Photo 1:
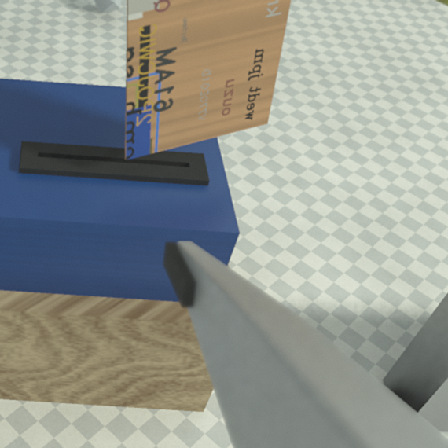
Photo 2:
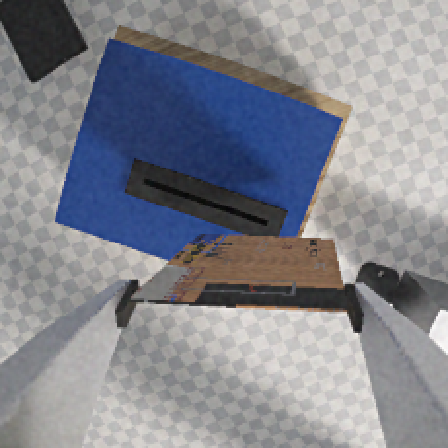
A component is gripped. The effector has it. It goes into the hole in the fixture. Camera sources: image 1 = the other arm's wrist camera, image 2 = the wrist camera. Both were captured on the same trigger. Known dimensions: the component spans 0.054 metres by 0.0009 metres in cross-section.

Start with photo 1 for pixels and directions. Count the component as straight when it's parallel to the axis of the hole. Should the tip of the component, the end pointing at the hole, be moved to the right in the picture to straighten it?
No

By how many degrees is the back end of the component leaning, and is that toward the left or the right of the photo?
8°, toward the left.

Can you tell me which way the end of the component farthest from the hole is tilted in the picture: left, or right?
Left

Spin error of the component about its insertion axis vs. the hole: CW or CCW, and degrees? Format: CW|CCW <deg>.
CCW 19

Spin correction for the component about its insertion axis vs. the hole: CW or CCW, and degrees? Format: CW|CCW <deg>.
CW 19

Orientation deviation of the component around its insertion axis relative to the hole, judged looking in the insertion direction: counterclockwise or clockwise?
counterclockwise

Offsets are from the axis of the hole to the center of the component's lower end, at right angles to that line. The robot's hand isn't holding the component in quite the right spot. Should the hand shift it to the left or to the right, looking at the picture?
It should shift it to the left.

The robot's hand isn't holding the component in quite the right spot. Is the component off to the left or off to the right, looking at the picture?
It's off to the right.

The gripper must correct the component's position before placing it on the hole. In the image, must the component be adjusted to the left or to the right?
To the left
